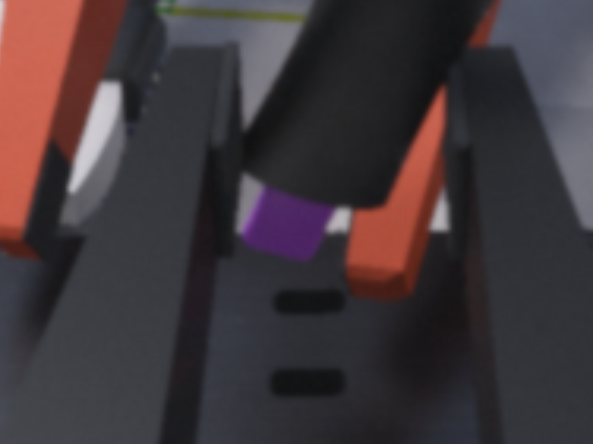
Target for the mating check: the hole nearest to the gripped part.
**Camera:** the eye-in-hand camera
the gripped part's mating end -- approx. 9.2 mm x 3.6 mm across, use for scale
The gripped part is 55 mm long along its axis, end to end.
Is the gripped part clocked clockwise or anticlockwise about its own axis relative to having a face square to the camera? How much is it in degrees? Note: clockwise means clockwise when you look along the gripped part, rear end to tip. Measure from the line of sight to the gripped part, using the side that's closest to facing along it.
17° anticlockwise
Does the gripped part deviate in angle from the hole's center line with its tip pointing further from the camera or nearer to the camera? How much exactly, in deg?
6° further
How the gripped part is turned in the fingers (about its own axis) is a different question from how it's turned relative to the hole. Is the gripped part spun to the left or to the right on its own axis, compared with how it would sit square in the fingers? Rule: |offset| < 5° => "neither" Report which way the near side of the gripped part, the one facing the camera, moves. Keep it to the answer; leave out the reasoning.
neither
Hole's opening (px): (307, 382)
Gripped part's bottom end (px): (277, 243)
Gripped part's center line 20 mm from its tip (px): (333, 133)
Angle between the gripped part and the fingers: 86°
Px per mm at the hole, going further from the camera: 6.0
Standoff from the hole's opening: 25 mm
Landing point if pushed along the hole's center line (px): (283, 381)
